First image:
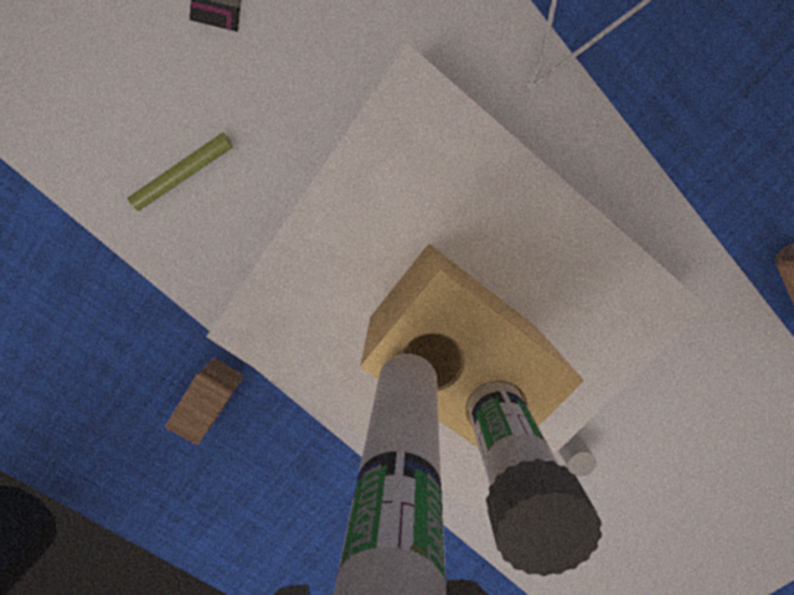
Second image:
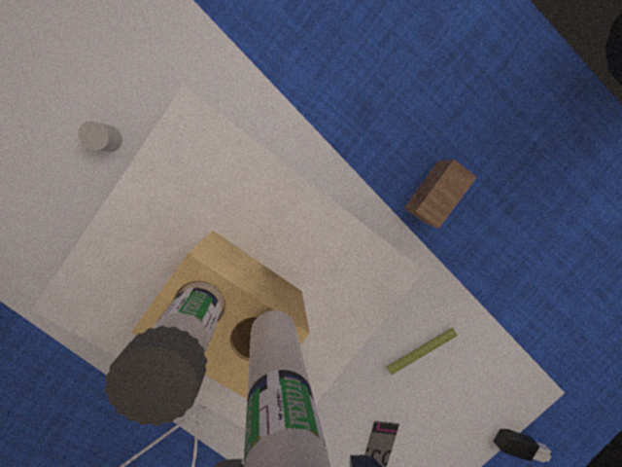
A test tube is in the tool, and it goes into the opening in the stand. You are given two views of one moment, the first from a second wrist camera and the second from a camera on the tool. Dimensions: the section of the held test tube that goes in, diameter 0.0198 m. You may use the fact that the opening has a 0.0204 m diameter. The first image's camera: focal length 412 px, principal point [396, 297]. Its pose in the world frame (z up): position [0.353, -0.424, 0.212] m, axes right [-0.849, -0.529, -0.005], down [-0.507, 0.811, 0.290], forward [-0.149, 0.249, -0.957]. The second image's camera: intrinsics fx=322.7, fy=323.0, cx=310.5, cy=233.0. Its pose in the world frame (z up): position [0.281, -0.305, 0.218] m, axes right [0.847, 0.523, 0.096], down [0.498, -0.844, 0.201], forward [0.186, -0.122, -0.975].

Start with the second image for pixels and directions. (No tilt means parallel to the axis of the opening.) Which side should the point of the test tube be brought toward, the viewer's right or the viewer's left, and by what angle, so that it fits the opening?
The viewer's right, 3°

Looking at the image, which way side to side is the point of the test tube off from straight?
Left

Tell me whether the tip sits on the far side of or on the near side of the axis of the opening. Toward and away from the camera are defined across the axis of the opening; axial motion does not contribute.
Near side

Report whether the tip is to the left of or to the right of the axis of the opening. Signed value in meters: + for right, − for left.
0.008

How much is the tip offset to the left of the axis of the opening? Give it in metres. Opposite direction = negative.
-0.008

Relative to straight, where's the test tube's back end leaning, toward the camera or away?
It's leaning toward the camera.

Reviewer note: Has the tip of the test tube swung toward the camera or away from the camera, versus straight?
The tip has swung 4° away from the camera.
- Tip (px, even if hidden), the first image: [407, 378]
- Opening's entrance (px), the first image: [432, 362]
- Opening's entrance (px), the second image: [255, 339]
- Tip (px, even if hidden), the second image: [273, 330]
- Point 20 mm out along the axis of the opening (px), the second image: [251, 366]
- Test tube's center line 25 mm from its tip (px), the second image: [276, 360]
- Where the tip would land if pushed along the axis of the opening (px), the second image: [273, 328]
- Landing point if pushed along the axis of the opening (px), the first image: [407, 375]
